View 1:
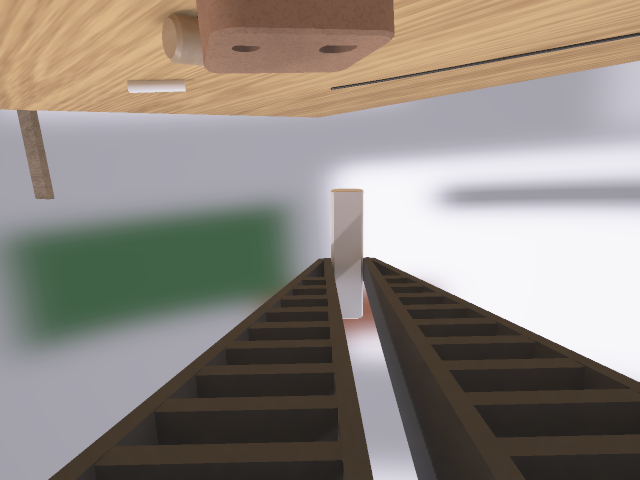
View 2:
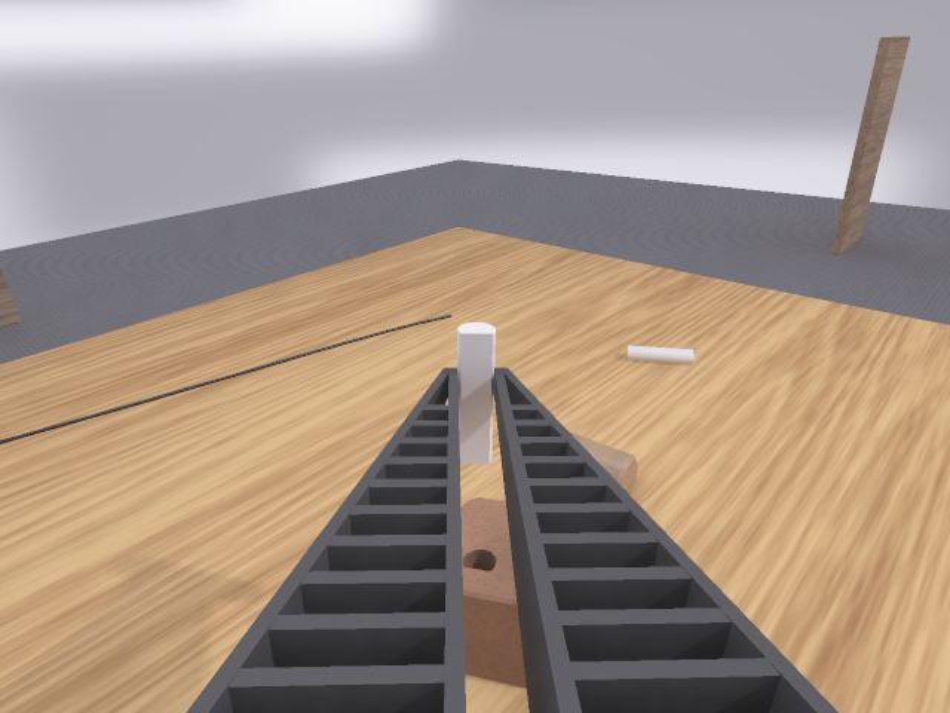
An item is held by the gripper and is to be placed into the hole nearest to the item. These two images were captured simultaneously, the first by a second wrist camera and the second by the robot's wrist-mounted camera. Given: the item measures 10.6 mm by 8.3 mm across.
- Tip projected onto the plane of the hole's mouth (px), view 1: (338, 48)
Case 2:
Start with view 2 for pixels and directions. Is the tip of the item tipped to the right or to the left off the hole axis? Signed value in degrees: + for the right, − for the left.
-3
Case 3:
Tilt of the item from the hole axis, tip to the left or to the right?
Left
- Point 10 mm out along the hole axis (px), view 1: (340, 84)
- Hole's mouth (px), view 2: (479, 561)
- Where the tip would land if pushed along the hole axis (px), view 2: (479, 561)
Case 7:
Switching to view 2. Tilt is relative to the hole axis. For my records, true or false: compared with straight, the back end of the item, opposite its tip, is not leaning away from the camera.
False
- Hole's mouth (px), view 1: (338, 48)
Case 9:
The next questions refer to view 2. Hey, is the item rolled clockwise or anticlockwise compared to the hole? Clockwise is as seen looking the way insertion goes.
Anticlockwise
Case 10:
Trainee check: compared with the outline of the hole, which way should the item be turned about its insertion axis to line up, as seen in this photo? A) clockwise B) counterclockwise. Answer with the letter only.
A
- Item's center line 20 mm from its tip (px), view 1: (347, 251)
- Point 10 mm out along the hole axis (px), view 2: (478, 538)
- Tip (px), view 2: (474, 459)
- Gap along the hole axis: 42 mm
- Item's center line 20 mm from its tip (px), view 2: (475, 400)
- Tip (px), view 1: (346, 190)
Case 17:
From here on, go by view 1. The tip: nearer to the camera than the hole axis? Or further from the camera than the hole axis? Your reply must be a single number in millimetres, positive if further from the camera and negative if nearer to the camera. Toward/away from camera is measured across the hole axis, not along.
0
